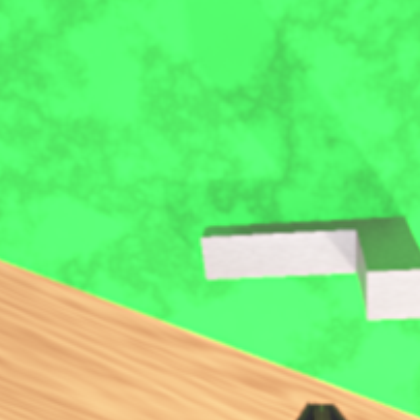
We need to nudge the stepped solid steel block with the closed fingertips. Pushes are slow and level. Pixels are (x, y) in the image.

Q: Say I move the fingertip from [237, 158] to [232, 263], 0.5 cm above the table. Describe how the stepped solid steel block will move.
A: It slides, and turns counterclockwise by about 25° (seen from above).
